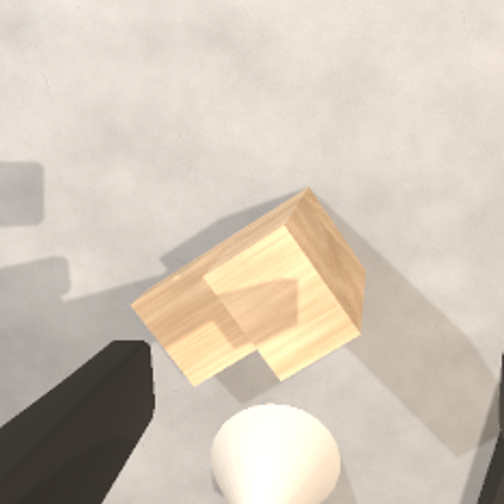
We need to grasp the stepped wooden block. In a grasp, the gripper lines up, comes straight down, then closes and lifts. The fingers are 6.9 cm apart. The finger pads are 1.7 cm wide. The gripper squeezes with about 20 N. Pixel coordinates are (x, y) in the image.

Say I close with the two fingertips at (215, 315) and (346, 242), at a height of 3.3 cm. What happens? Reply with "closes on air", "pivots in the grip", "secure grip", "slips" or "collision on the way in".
secure grip
